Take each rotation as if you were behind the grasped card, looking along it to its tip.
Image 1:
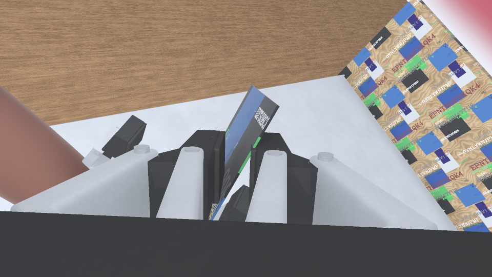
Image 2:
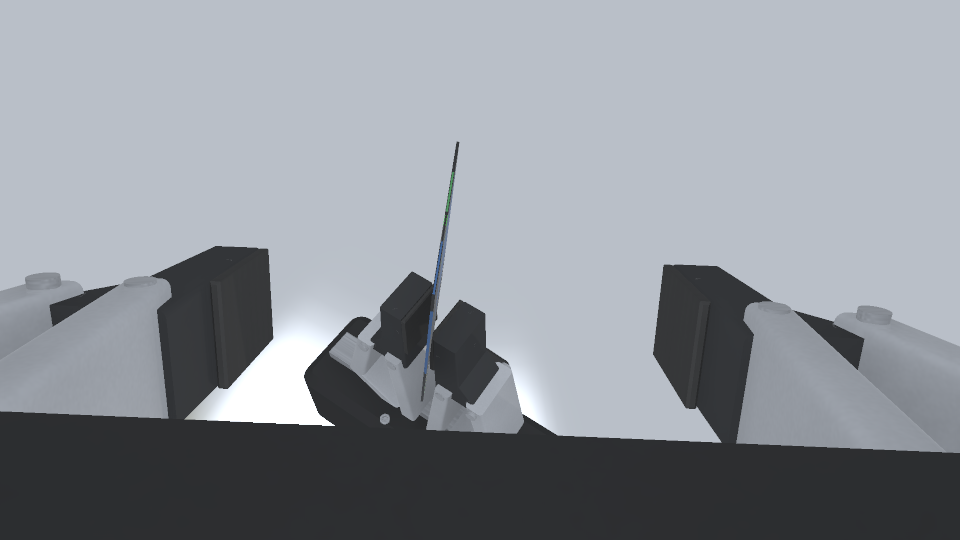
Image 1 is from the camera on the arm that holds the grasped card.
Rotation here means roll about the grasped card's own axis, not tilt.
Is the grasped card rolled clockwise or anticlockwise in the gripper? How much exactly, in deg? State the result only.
clockwise, 28 degrees
